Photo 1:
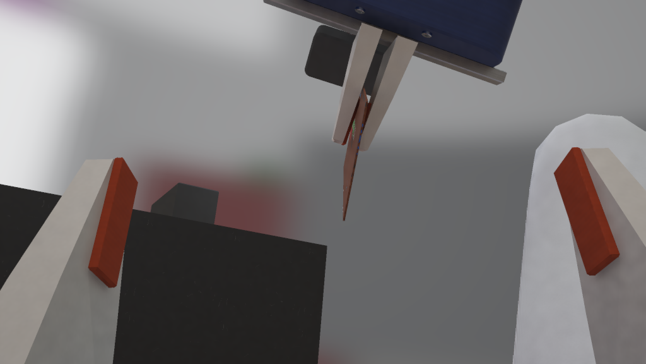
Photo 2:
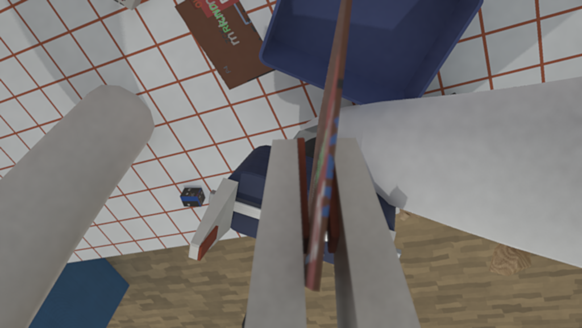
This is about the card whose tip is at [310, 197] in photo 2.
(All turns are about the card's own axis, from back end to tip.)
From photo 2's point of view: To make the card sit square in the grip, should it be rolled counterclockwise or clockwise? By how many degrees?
counterclockwise, 9°
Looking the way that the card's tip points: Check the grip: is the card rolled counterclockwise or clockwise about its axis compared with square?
clockwise
